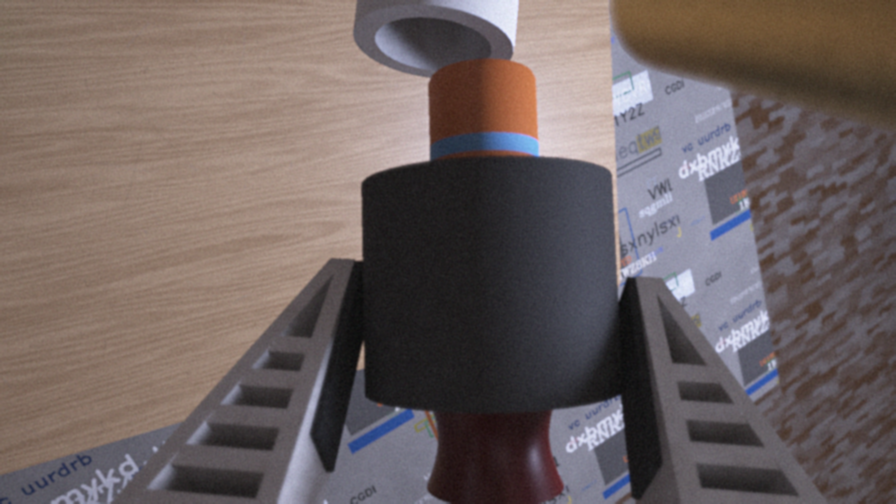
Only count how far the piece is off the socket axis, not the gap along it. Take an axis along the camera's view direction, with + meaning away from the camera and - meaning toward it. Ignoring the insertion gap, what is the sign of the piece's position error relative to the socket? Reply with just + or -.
-
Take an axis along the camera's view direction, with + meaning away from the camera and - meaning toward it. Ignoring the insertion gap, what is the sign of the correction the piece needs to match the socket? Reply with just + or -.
+
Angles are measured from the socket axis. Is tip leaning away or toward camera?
toward
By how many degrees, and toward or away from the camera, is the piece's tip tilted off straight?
2 degrees, toward the camera.
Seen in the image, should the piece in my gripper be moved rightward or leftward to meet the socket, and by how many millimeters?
Leftward, 10.2 mm
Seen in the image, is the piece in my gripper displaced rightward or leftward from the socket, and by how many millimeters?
Rightward, 10.2 mm
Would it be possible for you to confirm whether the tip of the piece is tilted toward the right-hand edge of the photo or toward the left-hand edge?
It is tilted toward the left-hand edge.
